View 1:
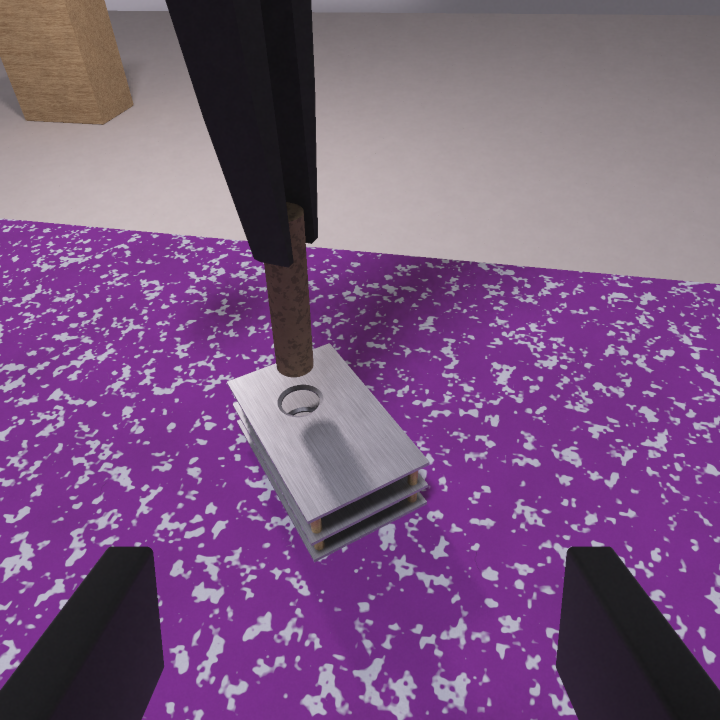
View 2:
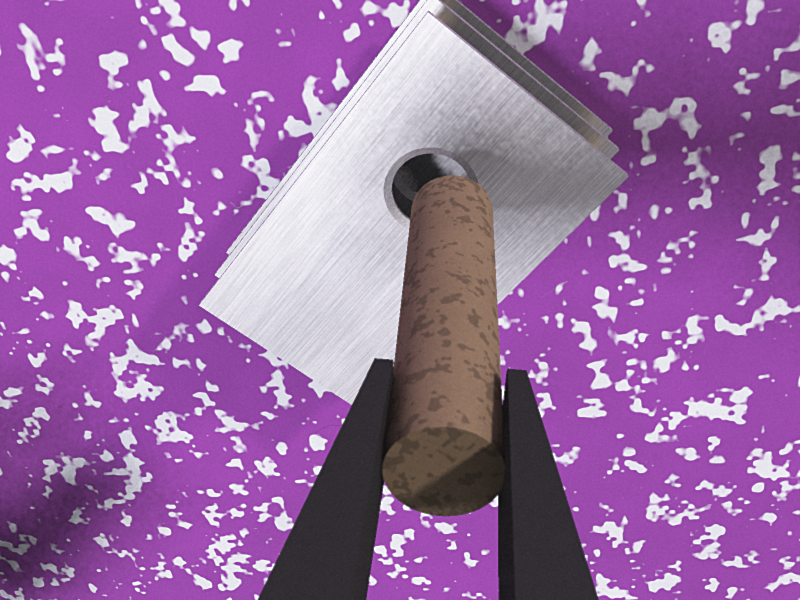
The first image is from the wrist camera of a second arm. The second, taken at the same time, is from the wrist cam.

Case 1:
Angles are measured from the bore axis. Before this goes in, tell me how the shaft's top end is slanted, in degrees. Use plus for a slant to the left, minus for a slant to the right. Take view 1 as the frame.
-2°
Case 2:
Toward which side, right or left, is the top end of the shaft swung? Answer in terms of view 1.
right
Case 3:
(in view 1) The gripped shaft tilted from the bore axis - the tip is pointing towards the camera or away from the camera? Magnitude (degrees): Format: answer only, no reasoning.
0°
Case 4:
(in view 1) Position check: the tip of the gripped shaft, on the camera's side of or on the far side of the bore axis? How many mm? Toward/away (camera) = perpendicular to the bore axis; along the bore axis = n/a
Far side, 6.9 mm
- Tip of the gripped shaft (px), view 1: (295, 364)
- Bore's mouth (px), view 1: (300, 400)
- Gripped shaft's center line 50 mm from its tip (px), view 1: (287, 282)
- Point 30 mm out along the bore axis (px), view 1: (294, 357)
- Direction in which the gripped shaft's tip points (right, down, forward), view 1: [0.00, 0.75, 0.66]
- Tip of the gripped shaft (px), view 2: (451, 212)
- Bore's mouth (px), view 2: (431, 192)
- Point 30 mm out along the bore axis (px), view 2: (424, 248)
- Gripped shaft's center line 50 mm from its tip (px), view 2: (448, 339)
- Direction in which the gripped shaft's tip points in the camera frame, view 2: [0.07, -0.56, 0.83]
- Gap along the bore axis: 19.0 mm
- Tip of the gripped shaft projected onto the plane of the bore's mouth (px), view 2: (454, 179)
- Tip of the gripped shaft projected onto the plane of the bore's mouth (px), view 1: (299, 391)
